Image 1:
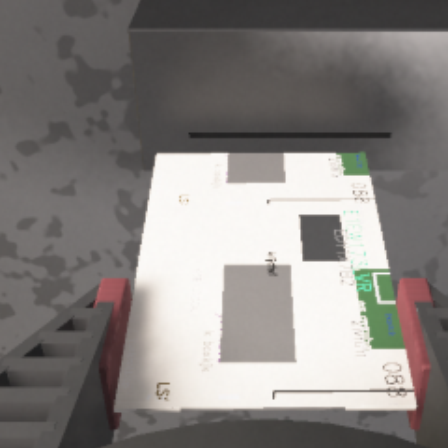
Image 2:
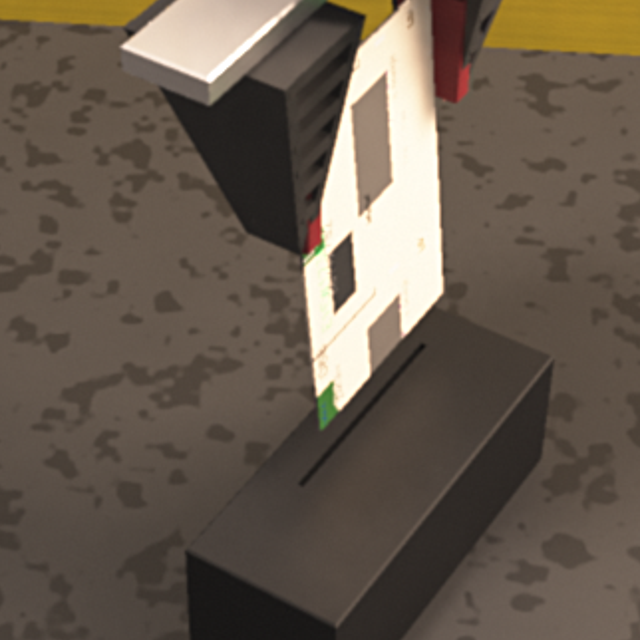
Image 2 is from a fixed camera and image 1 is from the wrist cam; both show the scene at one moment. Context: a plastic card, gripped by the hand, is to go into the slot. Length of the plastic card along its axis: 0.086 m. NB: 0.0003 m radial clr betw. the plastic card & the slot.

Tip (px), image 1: [261, 154]
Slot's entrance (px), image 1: [290, 135]
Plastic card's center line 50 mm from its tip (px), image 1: [263, 279]
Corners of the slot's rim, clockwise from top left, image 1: [191, 132], [388, 132], [388, 138], [192, 138]
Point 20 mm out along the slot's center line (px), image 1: [292, 170]
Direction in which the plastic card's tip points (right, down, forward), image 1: [-0.01, -0.69, 0.72]
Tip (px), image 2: [381, 359]
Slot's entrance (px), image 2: [364, 412]
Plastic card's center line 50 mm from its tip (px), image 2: [370, 186]
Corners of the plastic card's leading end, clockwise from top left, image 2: [436, 295], [439, 296], [324, 428], [320, 426]
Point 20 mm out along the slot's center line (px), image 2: [366, 350]
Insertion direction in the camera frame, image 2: [0.02, 0.72, 0.70]
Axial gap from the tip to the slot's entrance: 11 mm
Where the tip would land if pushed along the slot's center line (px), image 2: [380, 391]
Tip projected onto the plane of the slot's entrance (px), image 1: [261, 136]
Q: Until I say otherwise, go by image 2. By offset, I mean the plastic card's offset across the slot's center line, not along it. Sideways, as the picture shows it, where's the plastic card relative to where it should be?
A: Too far right
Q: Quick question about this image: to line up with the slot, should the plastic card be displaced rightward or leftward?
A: It should be displaced leftward.
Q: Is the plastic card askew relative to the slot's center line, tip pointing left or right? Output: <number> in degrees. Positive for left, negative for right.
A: -5
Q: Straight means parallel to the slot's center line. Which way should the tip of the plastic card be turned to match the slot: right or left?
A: Left
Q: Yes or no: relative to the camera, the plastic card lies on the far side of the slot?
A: Yes
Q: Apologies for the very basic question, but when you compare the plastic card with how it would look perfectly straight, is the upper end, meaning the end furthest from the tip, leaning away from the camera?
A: Yes
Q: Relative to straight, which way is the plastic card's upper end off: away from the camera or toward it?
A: Its upper end is off away from the camera.
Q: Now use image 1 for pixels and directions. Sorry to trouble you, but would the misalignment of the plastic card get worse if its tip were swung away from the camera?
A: No
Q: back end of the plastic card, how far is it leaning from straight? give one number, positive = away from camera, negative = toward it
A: +5°
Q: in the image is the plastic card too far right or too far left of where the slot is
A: too far left
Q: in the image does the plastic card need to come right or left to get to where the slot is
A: right
